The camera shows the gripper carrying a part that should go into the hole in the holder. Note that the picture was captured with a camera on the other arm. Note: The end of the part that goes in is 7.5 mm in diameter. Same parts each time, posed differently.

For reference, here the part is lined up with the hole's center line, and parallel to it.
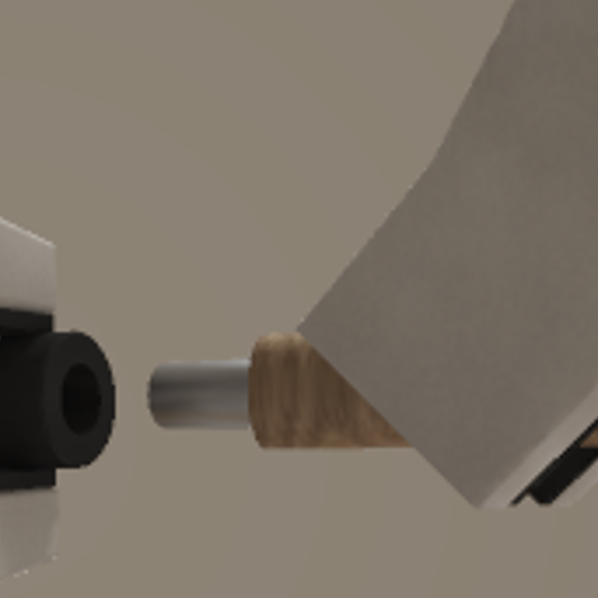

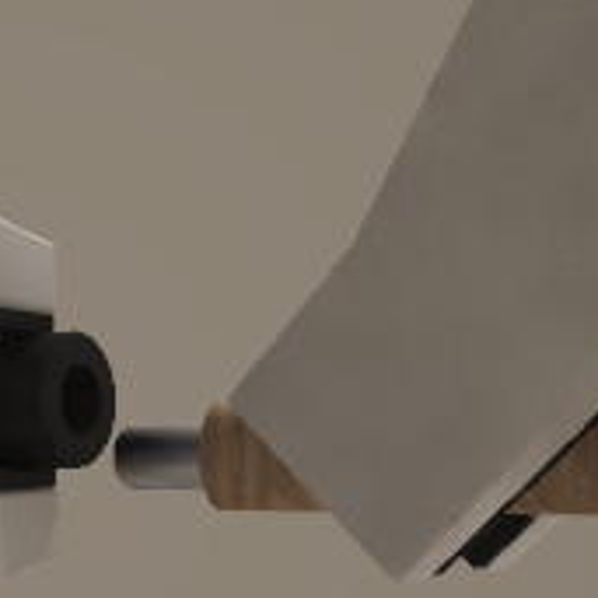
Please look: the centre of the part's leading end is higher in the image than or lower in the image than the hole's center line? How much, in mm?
lower, 6.9 mm
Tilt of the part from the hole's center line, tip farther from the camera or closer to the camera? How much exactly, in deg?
farther, 6.0 degrees
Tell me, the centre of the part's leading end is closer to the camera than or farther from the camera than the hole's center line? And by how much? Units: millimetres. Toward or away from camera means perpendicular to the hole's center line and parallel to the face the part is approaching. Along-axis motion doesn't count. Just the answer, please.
farther, 3.0 mm
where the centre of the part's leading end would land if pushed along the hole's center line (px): [96, 457]

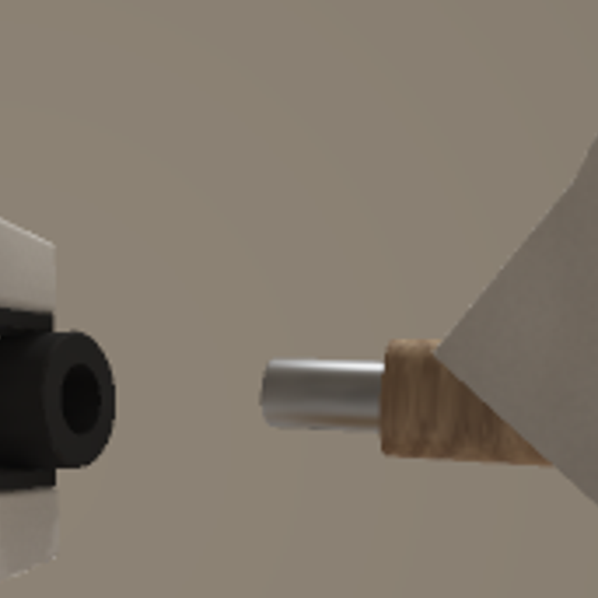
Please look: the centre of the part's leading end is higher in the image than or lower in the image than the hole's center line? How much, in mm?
0.0 mm
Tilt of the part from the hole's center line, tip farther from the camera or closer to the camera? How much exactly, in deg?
closer, 9.1 degrees
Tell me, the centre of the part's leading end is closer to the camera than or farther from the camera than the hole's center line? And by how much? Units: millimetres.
farther, 1.4 mm
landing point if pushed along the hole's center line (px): [87, 399]

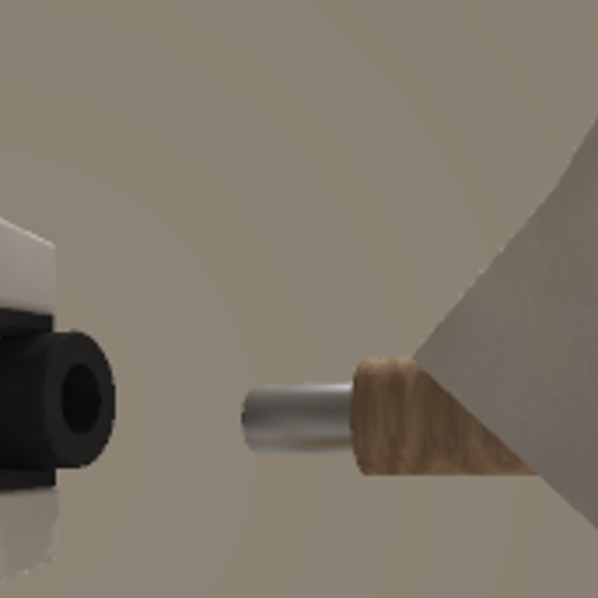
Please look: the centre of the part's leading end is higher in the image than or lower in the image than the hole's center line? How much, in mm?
lower, 2.9 mm
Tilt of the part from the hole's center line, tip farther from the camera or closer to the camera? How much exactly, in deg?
0.0 degrees
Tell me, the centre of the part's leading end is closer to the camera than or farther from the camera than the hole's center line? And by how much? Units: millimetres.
farther, 2.8 mm
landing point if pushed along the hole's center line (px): [94, 423]

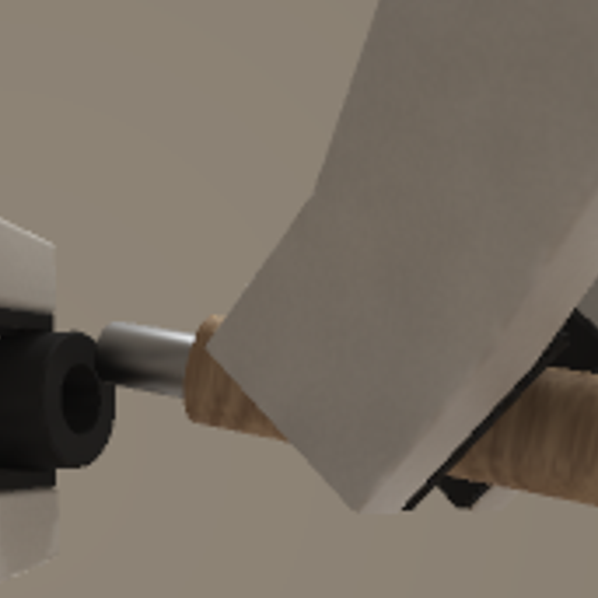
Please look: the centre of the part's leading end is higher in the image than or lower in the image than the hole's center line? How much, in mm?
higher, 5.4 mm
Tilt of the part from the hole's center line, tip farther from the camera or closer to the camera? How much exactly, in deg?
0.0 degrees
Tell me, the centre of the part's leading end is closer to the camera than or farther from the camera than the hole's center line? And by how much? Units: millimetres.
farther, 2.6 mm
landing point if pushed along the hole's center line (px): [91, 353]

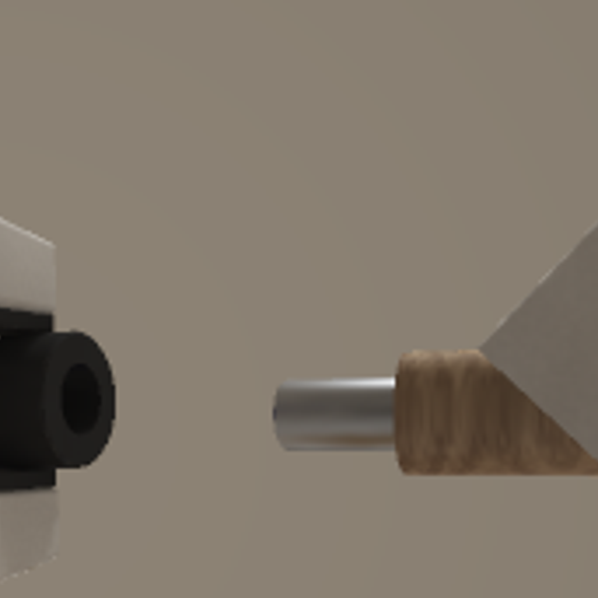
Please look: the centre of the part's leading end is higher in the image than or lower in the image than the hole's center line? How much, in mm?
lower, 2.5 mm
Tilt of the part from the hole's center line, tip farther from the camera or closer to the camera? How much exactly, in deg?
closer, 5.0 degrees
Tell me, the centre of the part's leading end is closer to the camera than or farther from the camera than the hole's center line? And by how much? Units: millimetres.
closer, 1.3 mm
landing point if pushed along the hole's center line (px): [75, 421]

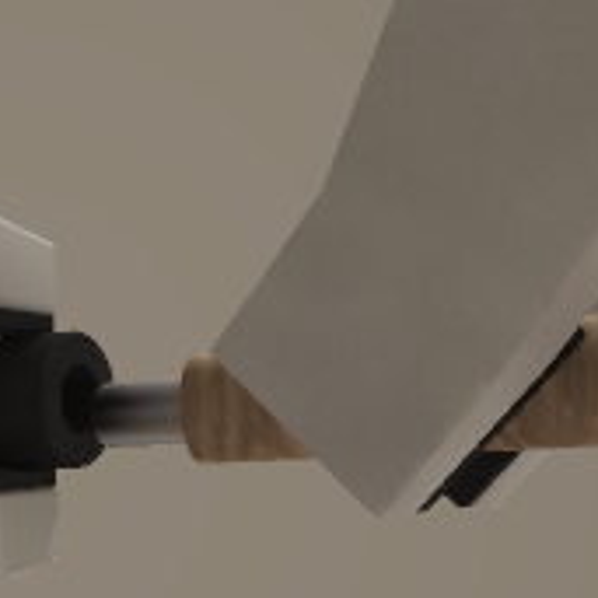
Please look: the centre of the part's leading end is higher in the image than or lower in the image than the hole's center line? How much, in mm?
lower, 2.0 mm
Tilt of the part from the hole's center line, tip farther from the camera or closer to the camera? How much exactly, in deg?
farther, 2.4 degrees
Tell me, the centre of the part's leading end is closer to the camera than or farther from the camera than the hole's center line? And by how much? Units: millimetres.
farther, 1.4 mm
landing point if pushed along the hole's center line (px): [88, 416]

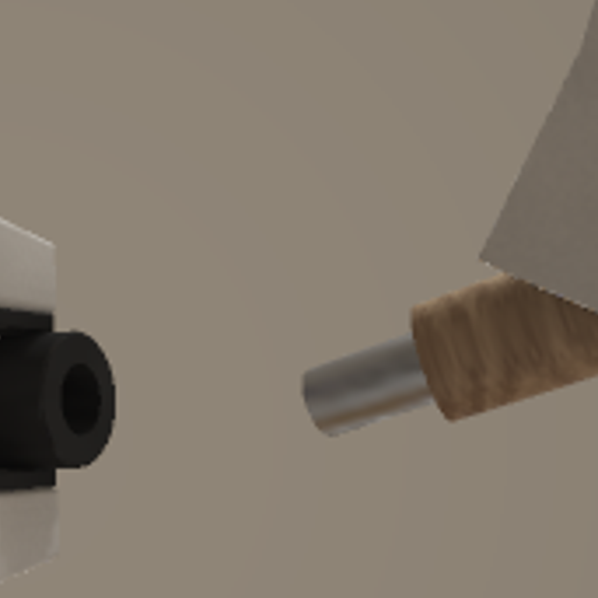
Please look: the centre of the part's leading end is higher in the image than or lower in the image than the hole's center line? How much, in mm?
lower, 1.4 mm
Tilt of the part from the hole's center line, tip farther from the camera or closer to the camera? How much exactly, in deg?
closer, 3.6 degrees
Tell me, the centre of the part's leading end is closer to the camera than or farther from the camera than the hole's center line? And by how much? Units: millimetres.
closer, 0.1 mm
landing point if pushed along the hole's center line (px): [81, 411]
